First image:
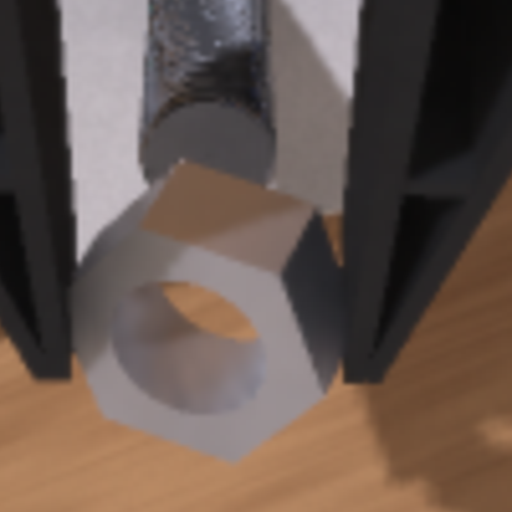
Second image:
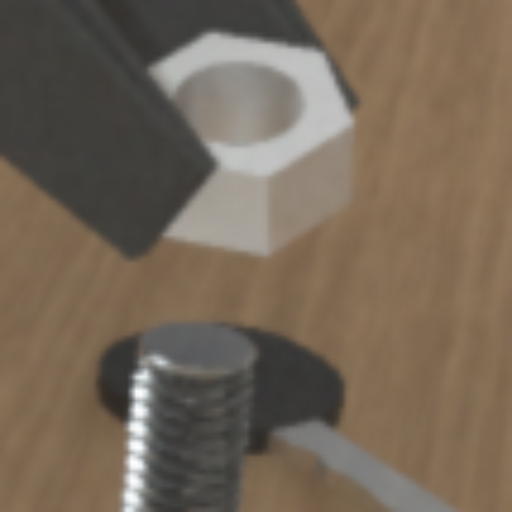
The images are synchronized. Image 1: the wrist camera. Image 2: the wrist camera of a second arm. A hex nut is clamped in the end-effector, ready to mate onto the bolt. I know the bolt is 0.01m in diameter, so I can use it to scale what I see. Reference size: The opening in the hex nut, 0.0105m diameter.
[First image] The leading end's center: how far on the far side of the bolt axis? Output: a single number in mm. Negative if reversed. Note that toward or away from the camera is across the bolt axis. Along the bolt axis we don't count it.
1.5

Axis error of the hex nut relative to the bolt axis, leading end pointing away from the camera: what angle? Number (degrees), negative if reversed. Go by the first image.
-6.6

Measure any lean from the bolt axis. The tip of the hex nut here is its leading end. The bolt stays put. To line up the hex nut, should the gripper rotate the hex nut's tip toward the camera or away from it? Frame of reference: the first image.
Rotate the tip 6.6° away from the camera.

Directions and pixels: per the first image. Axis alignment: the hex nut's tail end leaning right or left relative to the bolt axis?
Left
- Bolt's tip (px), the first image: (207,160)
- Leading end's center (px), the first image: (229,275)
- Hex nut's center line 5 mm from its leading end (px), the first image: (205,317)
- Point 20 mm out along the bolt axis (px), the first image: (206,297)
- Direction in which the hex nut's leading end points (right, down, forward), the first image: [0.33, -0.66, 0.68]
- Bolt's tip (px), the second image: (197,344)
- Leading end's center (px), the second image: (238,184)
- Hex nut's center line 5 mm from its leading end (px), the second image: (238,136)
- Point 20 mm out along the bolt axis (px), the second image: (219,118)
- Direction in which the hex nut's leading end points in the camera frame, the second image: [0.02, 0.78, 0.63]
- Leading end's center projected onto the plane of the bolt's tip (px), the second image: (223,344)
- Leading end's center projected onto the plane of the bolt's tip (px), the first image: (228,179)

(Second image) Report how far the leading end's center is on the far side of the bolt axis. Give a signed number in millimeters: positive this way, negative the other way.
0.5
